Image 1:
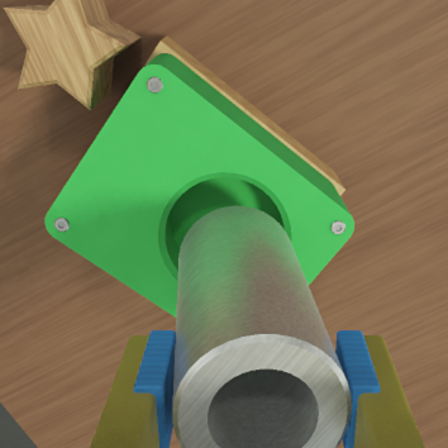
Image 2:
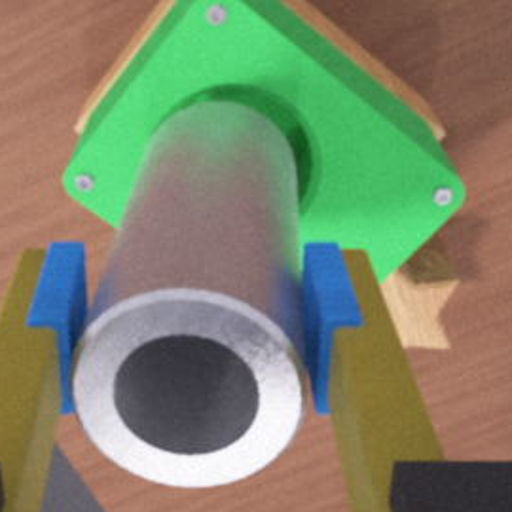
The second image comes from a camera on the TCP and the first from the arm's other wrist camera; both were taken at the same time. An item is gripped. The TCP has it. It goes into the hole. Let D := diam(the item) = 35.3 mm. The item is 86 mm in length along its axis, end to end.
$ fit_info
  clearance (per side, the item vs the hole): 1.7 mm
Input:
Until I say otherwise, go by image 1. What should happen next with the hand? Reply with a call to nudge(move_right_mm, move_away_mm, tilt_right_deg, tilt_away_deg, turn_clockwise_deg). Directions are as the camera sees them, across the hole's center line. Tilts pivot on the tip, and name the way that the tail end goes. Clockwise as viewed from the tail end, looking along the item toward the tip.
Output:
nudge(-3.3, -3.4, -2, 0, 0)
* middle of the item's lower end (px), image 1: (236, 262)
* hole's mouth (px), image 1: (225, 239)
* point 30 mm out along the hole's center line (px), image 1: (225, 273)
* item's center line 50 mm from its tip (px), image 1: (249, 334)
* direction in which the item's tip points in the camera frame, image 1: [-0.08, -0.46, 0.88]
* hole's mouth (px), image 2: (232, 169)
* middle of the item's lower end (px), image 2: (218, 175)
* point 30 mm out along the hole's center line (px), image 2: (232, 222)
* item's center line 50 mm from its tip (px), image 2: (203, 279)
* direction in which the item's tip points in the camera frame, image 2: [0.08, -0.46, 0.88]
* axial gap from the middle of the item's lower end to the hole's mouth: 12.2 mm
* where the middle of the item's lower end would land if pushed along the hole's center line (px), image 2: (219, 156)
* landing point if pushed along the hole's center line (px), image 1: (235, 249)
